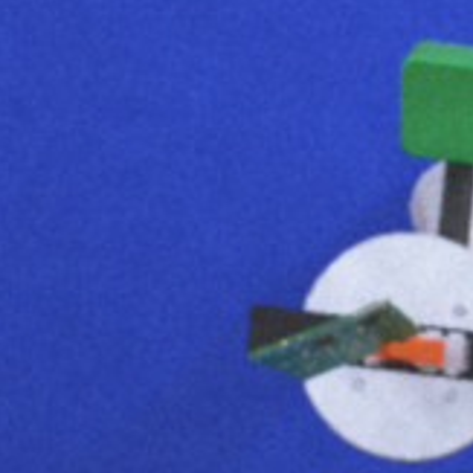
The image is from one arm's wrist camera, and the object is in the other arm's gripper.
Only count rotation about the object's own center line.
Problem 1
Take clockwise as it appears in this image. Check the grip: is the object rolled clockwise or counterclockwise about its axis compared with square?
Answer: Counterclockwise
